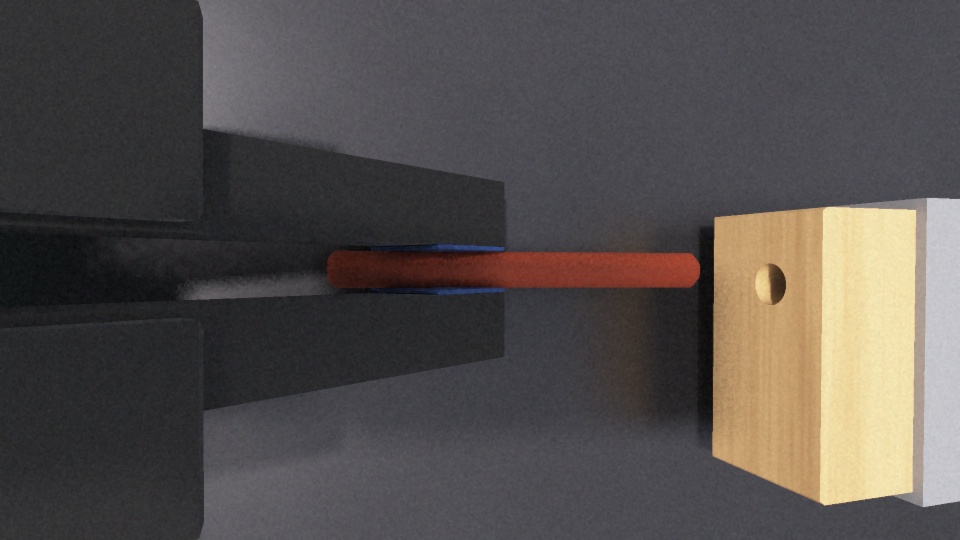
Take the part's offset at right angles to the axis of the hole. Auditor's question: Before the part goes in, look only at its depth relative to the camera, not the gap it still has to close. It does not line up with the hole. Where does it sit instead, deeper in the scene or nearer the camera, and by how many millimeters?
Deeper in the scene, 8.1 mm

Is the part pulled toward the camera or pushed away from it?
pushed

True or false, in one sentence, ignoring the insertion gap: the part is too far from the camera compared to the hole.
True, it is too far from the camera.

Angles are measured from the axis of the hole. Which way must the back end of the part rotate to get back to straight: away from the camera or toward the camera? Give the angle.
Toward the camera, 10°

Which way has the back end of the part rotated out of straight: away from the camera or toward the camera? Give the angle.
Away from the camera, 10°

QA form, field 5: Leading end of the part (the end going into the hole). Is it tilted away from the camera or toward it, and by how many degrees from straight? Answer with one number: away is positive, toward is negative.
-10°

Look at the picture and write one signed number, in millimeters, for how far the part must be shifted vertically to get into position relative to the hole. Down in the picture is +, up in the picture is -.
+2.5 mm

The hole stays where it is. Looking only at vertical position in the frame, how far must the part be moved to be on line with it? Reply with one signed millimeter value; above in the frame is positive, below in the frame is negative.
-2.5 mm

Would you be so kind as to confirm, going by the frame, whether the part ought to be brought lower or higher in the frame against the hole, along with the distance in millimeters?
Lower, 2.5 mm
